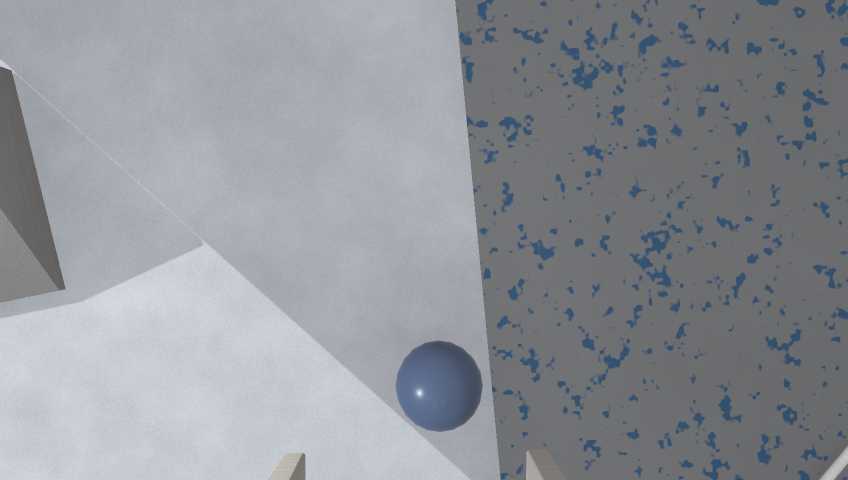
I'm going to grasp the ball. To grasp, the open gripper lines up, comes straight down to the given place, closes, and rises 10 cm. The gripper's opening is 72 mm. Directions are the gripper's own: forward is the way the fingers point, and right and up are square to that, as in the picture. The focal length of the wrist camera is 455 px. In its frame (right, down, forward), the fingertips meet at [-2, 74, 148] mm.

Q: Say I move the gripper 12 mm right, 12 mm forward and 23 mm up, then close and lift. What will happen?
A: It's held firmly, and lifts cleanly.

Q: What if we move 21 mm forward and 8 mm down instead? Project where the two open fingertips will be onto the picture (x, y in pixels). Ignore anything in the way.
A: [319, 457] and [512, 455]
